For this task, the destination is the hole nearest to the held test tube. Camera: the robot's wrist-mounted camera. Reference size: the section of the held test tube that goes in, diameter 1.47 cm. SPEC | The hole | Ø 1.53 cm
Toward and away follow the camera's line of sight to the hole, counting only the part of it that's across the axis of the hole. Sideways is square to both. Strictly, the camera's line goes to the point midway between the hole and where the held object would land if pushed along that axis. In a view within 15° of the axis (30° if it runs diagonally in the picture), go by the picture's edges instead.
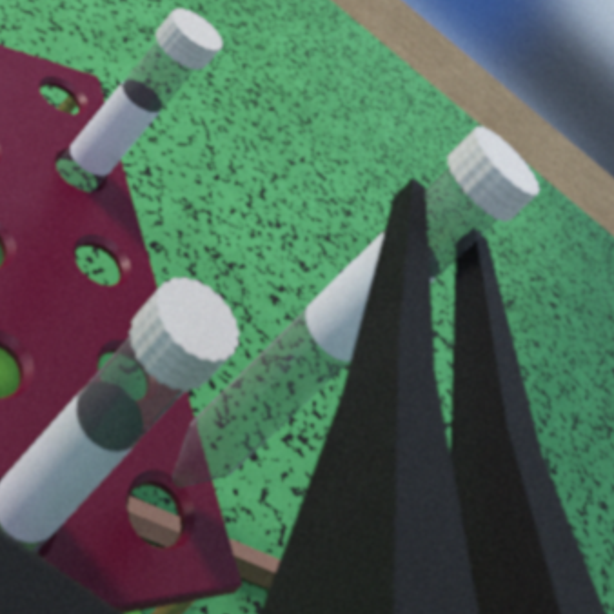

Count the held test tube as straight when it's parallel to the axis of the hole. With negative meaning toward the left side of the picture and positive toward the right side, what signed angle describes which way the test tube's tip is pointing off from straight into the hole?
-2°

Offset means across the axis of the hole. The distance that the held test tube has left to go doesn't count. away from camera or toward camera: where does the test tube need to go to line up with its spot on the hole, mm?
toward camera, 4 mm

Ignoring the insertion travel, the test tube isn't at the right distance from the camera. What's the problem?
It's too far from the camera.
